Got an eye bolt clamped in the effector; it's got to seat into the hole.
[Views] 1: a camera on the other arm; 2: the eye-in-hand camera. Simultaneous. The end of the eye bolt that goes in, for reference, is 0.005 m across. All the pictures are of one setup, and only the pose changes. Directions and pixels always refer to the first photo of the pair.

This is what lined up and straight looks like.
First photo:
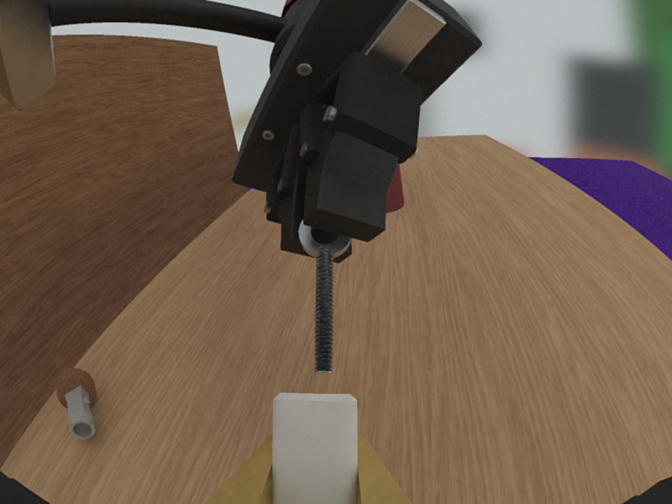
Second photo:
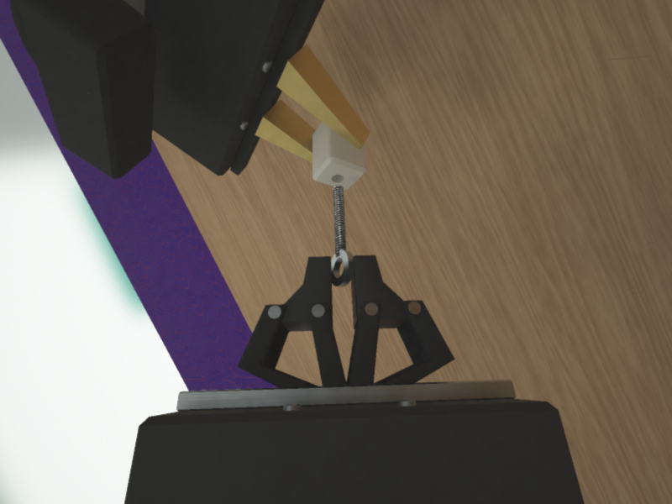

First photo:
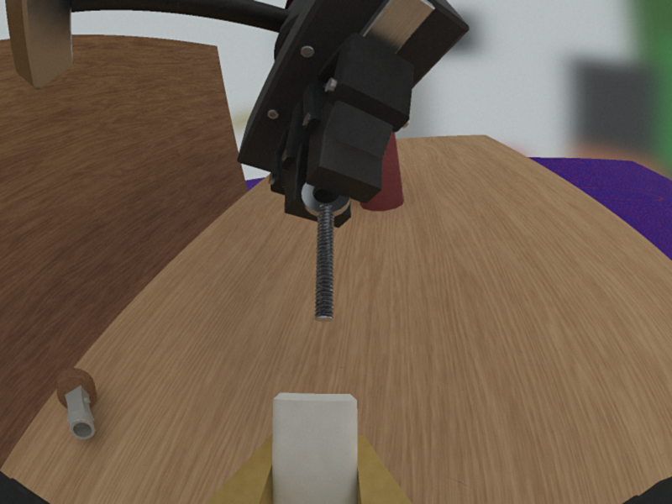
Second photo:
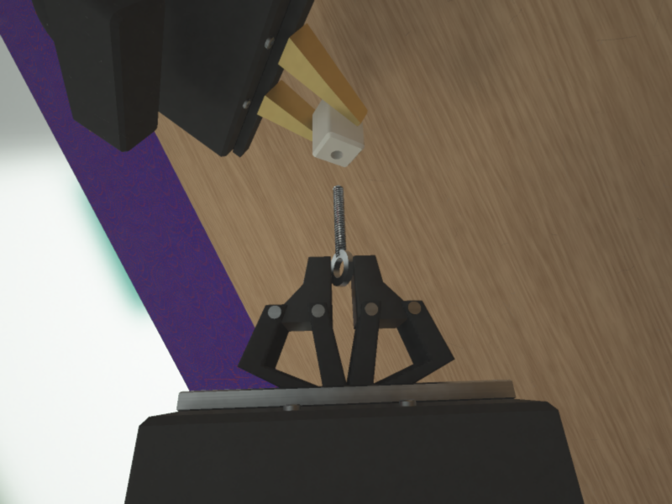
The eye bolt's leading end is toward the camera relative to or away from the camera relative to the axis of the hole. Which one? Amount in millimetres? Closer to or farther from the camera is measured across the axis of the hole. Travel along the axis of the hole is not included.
0.0 mm
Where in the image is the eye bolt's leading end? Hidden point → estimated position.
(324, 320)
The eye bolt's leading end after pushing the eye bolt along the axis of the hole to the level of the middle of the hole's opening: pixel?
(323, 393)
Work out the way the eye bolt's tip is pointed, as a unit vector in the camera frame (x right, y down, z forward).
[0.00, 0.89, -0.45]
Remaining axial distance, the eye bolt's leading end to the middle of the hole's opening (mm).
18.8 mm

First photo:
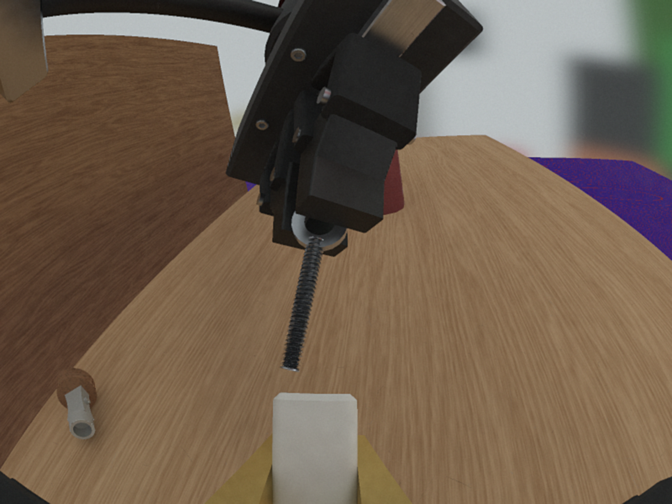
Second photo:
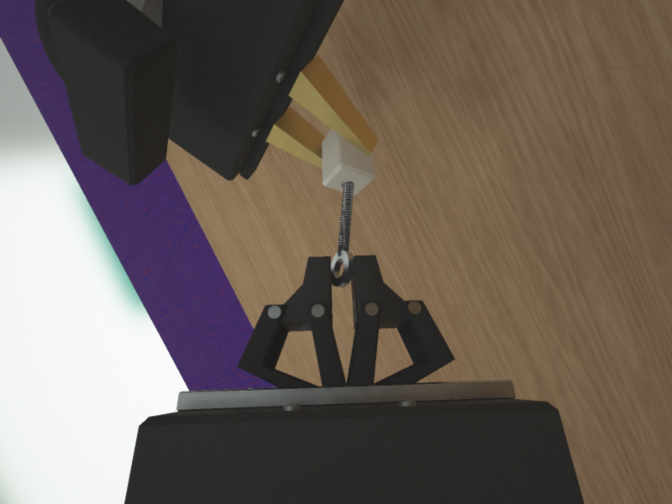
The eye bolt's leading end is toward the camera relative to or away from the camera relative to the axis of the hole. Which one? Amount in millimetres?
3.5 mm toward
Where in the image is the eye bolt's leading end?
(289, 370)
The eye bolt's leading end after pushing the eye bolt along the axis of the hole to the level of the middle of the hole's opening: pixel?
(288, 392)
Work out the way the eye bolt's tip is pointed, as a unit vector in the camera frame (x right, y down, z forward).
[-0.17, 0.90, -0.41]
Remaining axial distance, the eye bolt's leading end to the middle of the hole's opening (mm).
5.4 mm

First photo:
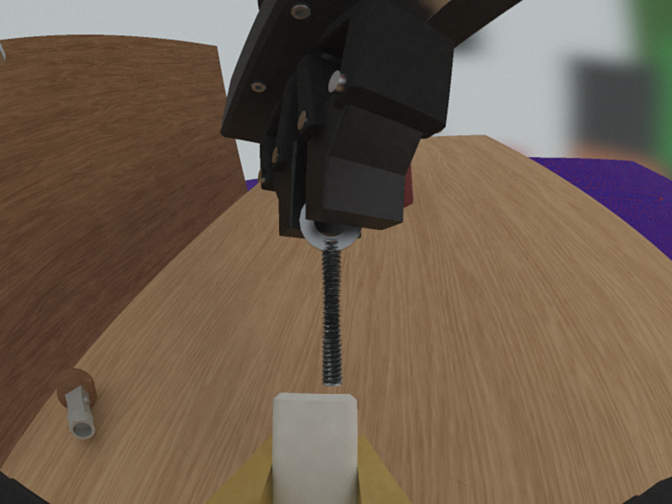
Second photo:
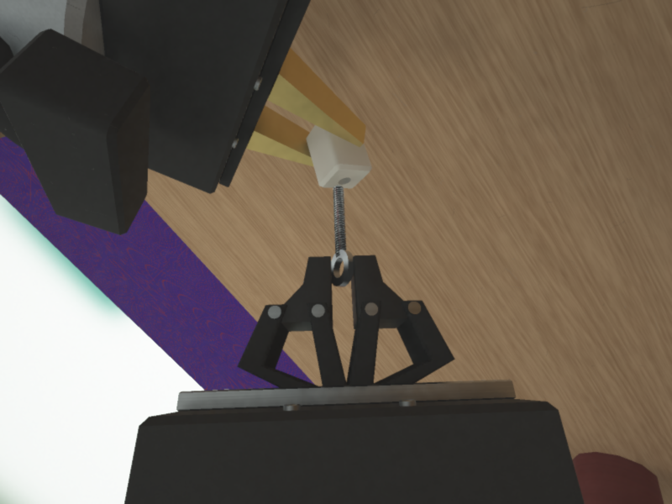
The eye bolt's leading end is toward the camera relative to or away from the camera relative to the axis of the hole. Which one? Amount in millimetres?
3.0 mm toward
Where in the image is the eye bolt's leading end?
(332, 384)
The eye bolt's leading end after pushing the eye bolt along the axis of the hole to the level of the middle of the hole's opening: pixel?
(332, 394)
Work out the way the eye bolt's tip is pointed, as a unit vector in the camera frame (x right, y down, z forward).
[0.01, 0.98, -0.20]
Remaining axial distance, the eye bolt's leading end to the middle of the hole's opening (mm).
2.4 mm

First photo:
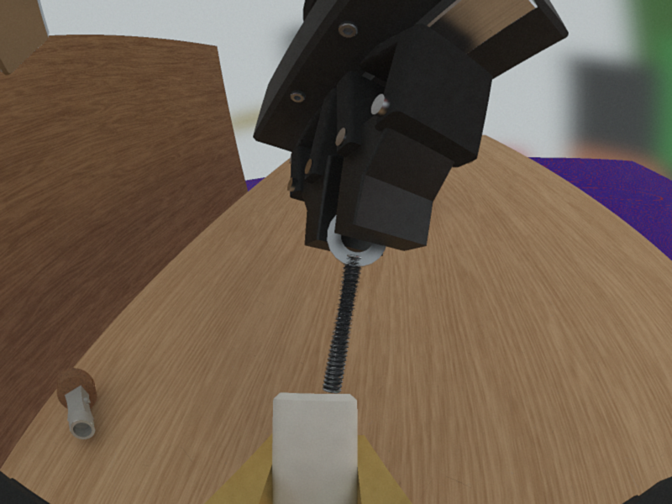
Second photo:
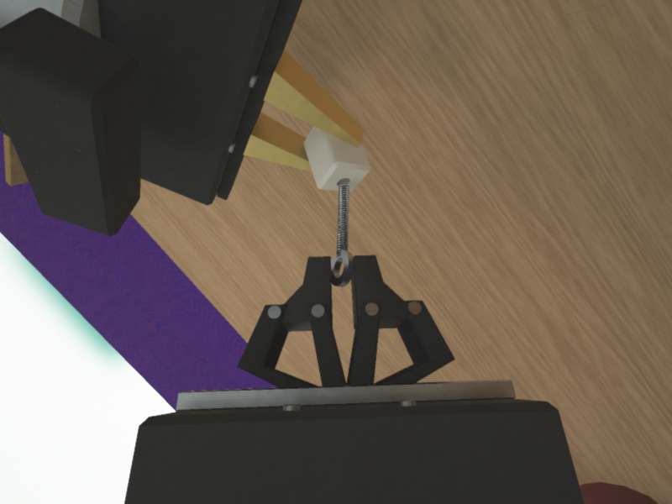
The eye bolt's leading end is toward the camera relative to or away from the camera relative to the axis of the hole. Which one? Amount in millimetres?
1.1 mm away
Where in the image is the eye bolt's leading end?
(331, 390)
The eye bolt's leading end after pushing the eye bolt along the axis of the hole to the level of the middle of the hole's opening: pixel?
(331, 394)
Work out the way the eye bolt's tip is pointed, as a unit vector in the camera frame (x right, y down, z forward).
[-0.17, 0.97, -0.19]
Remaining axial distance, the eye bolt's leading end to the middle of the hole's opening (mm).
0.8 mm

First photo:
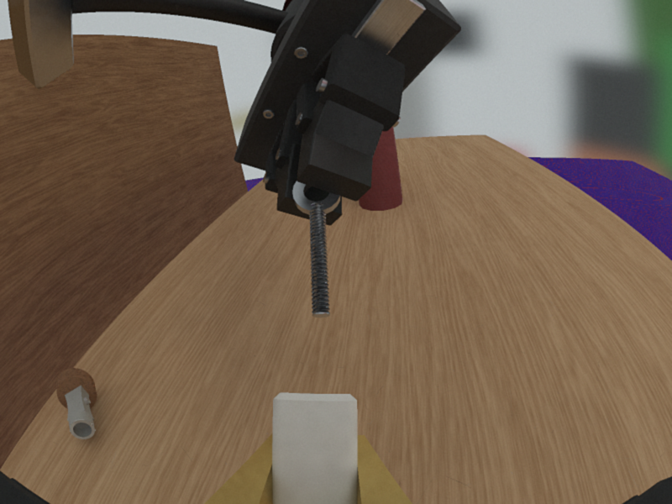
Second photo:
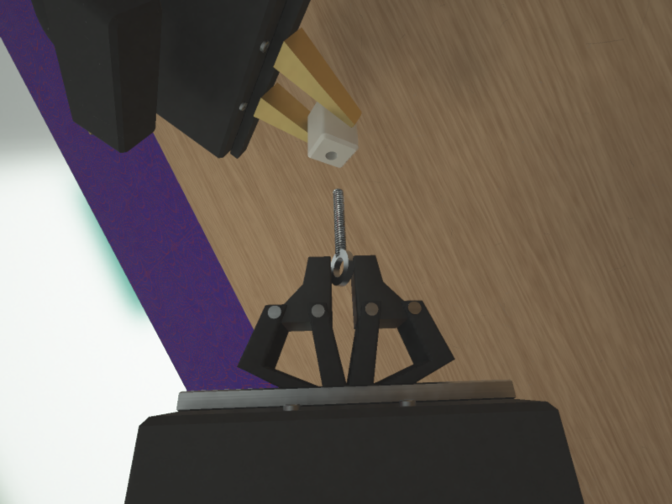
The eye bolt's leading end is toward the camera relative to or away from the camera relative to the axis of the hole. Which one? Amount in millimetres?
2.4 mm away
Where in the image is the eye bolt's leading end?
(321, 315)
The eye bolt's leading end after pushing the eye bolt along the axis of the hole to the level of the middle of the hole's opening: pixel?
(320, 393)
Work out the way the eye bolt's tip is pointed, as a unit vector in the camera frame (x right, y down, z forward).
[0.06, 0.91, -0.42]
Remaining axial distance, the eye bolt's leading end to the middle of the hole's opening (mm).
20.5 mm
